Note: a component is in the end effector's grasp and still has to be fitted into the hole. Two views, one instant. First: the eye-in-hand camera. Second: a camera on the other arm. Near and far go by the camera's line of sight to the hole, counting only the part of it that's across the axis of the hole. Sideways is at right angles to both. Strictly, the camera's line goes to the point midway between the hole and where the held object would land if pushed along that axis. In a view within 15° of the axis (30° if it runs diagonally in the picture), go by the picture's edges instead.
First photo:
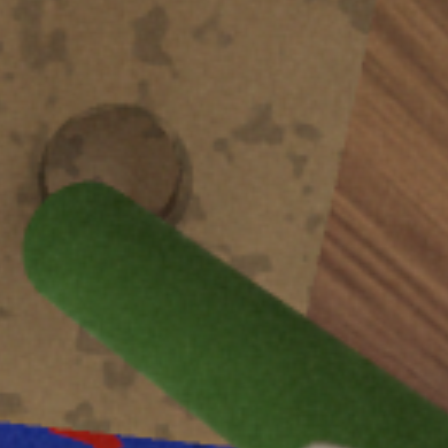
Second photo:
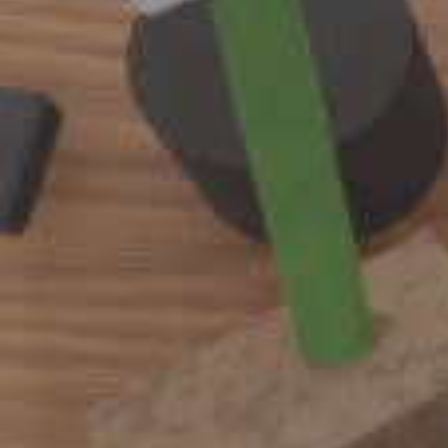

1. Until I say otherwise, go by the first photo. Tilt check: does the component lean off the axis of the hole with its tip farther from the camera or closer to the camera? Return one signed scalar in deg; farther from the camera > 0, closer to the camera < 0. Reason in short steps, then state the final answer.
Tip at (83, 245)
30 mm back along its center line: (301, 404)
If it were straight, that would be at (166, 410)
The difference has a component of 66.8 px farther from the camera
At about 14.8 px/mm, that's 66.8 / 14.8 = 4.5 mm
Its tail end leans asin(4.5 / 30) = 9° that way, so its tip points closer to the camera
Answer: -9
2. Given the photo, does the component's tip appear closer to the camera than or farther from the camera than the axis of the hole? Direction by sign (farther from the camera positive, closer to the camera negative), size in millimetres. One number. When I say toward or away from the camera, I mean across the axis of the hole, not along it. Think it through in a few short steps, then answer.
The first photo: tip at (83, 245), hole at (117, 180)
The second photo: tip at (338, 348), hole at (352, 337)
Let g be the gap along the axis, d the offset away from the first photo's camera, and s the offset to the right in the first photo
s ≈ -4.3 mm
In the first photo it looks 2.8 mm out along the axis: 0.34 g + 0.94 d + 0.04 s = 2.8
In the second photo it looks -0.3 mm out along the axis: 0.91 g - 0.34 d + 0.24 s = -0.3
Solving: g = 1.7 mm, d = 2.5 mm
Answer: +2.5
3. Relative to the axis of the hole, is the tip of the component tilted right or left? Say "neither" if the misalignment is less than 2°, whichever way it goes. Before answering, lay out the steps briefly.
Tip at (83, 245)
30 mm back along its center line: (301, 404)
If it were straight, that would be at (166, 410)
The difference has a component of 122.3 px right
At about 16.34 px/mm, that's 122.3 / 16.34 = 7.5 mm
Its tail end leans asin(7.5 / 30) = 14° that way, so its tip points left
Answer: Left
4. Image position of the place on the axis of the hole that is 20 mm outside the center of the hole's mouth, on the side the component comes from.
(172, 275)
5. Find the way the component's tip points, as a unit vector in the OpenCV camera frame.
[-0.61, -0.46, 0.65]
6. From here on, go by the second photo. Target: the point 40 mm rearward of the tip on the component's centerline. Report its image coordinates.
(261, 30)
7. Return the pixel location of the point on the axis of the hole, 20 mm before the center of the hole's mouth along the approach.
(271, 208)
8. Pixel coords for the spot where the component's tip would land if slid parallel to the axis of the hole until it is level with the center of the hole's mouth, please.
(345, 359)
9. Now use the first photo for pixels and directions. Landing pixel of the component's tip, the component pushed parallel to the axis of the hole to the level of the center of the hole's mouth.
(79, 237)
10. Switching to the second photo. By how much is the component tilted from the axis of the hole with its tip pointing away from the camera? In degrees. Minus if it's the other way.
-1
